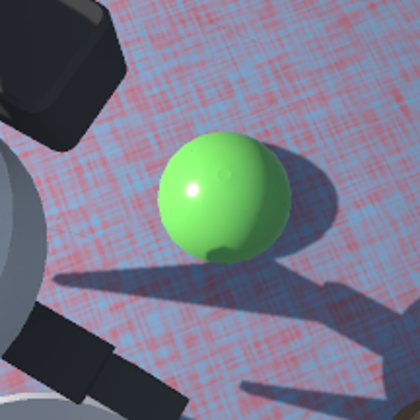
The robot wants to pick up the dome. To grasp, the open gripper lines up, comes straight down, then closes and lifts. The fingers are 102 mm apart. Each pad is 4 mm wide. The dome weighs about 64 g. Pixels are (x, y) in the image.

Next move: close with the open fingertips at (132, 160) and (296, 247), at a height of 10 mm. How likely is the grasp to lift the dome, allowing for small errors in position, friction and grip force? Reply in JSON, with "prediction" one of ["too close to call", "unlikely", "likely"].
{"prediction": "likely"}
